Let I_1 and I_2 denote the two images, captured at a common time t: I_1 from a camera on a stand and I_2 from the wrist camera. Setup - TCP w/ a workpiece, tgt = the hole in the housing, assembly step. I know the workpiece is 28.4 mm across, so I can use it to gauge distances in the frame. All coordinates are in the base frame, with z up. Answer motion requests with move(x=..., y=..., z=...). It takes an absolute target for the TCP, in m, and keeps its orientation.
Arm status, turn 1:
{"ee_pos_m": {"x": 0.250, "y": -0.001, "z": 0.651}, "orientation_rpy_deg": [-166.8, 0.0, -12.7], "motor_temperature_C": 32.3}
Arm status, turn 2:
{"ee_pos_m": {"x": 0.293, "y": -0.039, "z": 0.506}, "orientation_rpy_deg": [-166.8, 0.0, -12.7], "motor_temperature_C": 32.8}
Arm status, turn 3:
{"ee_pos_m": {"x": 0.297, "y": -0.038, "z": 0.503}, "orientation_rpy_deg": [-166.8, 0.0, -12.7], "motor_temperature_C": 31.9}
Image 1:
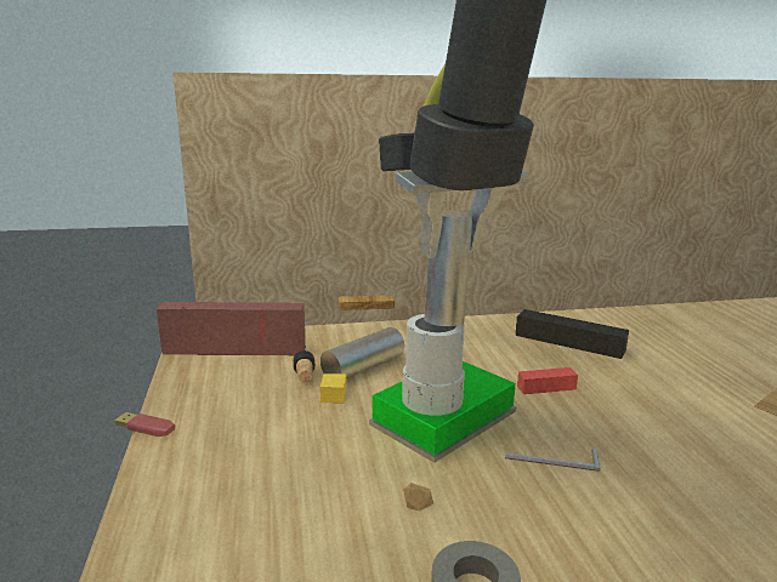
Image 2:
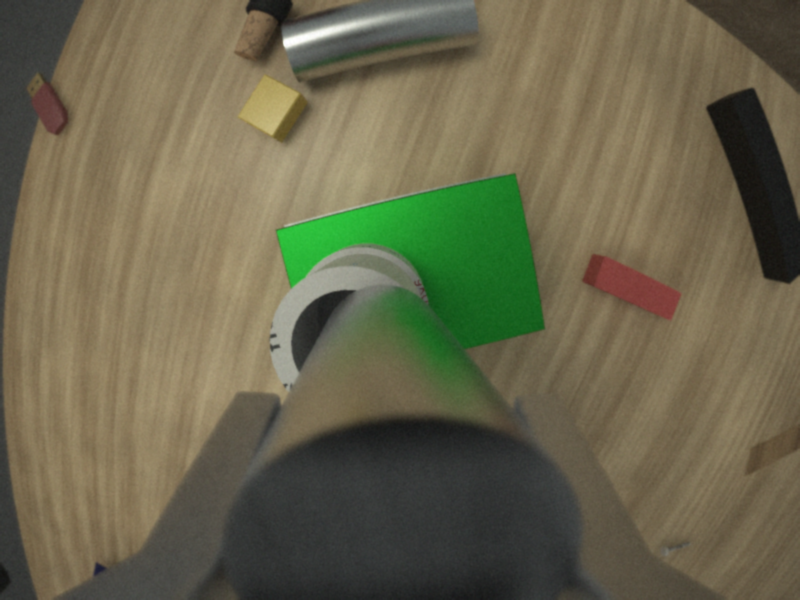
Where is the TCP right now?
{"x": 0.297, "y": -0.038, "z": 0.503}
